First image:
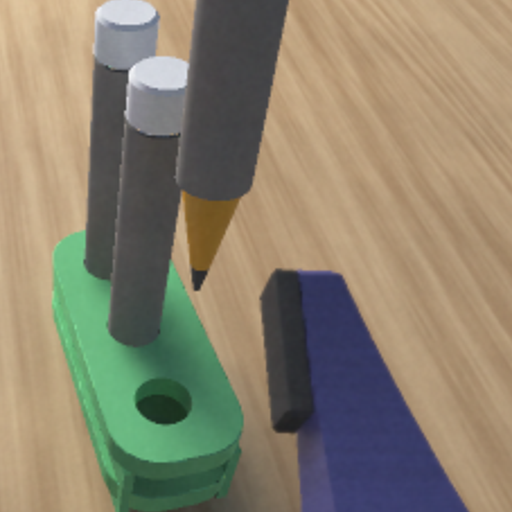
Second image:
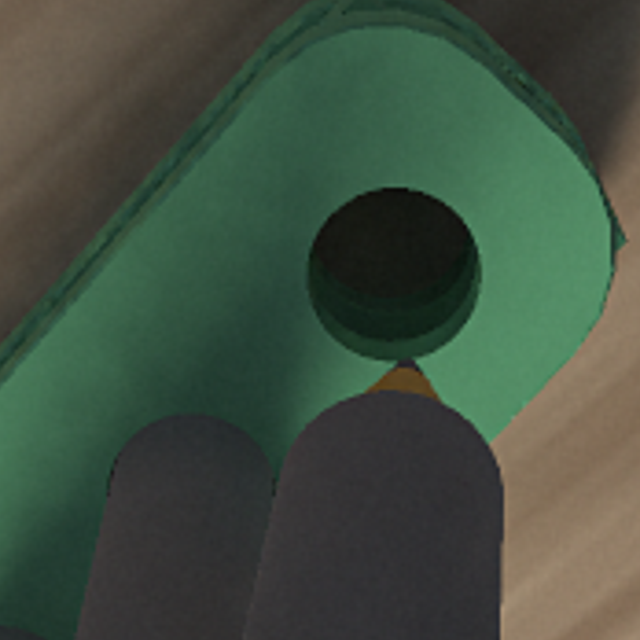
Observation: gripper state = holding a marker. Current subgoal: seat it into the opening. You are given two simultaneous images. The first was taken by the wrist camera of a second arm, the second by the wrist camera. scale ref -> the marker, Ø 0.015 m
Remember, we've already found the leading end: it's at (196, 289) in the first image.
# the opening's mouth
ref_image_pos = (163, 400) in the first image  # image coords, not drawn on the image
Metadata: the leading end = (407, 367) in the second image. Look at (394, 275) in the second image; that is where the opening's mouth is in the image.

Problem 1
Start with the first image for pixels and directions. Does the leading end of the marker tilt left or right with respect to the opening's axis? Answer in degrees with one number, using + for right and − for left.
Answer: 2

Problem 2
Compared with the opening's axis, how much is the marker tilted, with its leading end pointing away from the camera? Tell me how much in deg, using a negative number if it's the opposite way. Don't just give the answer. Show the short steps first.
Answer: Leading end at (196, 289)
50 mm back along its center line: (230, 75)
If it were straight, that would be at (237, 87)
The difference has a component of 12.4 px farther from the camera
At about 3.07 px/mm, that's 12.4 / 3.07 = 4.0 mm
Its back end leans asin(4.0 / 50) = 5° that way, so its leading end points closer to the camera
Final answer: -5

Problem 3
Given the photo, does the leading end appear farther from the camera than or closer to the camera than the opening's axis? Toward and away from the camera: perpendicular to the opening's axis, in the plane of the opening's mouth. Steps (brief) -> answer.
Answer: The first image: leading end at (196, 289), opening at (163, 400)
The second image: leading end at (407, 367), opening at (394, 275)
Let g be the gap along the axis, d the offset away from the first image's camera, and s the offset to the right in the first image
s ≈ 2.7 mm
In the first image it looks 25.7 mm out along the axis: 0.6 g + 0.8 d - 0.01 s = 25.7
In the second image it looks 0.3 mm across the axis (right is positive): -0.97 d - 0.25 s = 0.3
Solving: g = 44.2 mm, d = -1.0 mm
Final answer: Closer
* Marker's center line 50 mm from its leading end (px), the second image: (375, 622)
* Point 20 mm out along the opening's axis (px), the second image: (399, 328)
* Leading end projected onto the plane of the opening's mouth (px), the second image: (394, 243)
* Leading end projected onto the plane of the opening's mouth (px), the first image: (172, 405)
